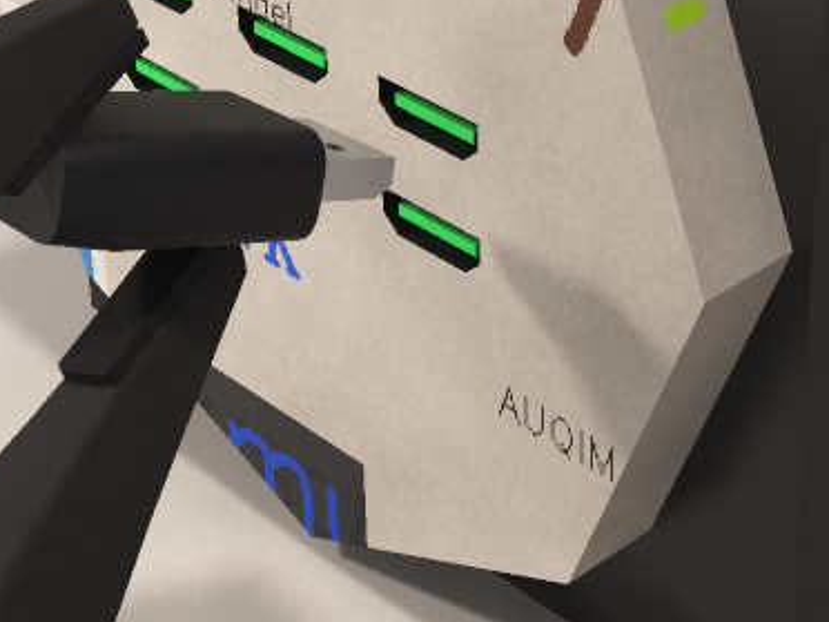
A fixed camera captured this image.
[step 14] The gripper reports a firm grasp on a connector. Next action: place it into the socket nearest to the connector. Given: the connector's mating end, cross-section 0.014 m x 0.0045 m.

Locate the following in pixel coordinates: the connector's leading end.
[349, 160]

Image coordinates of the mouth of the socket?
[427, 121]

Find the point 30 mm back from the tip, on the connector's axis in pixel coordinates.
[55, 170]

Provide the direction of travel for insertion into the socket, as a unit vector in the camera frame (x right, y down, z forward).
[0.67, -0.31, 0.68]

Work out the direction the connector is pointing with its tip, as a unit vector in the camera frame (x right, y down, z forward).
[0.70, 0.02, 0.71]

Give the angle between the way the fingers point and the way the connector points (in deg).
42°

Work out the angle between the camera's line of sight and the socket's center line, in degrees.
55°

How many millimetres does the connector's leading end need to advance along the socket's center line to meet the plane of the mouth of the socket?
10 mm

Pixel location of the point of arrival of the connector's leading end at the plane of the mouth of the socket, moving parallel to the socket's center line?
[432, 122]

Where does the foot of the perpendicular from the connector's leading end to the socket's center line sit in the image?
[344, 158]

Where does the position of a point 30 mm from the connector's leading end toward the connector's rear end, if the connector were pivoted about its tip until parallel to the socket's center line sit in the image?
[71, 286]

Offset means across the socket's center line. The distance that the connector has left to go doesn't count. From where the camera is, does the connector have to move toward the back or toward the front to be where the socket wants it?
back

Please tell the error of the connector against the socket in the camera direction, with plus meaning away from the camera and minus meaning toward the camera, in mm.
-1 mm

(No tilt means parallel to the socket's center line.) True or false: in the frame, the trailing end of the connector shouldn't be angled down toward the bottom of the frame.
False

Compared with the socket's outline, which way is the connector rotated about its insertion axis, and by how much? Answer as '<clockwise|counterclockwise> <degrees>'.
counterclockwise 6

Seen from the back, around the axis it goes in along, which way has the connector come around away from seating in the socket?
Counterclockwise
